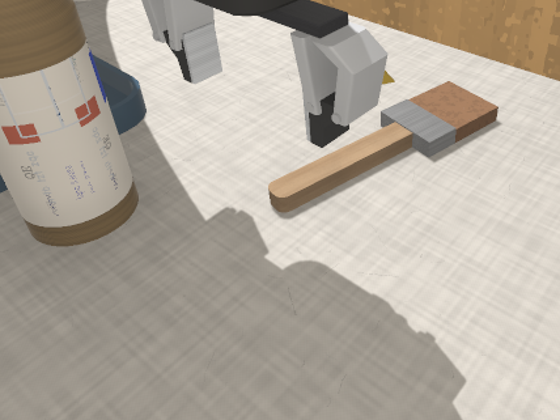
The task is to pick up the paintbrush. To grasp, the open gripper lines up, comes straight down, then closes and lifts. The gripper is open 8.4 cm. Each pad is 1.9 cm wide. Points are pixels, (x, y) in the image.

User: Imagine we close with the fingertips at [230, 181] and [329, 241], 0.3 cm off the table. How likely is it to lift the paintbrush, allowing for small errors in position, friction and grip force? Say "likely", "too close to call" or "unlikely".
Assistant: too close to call
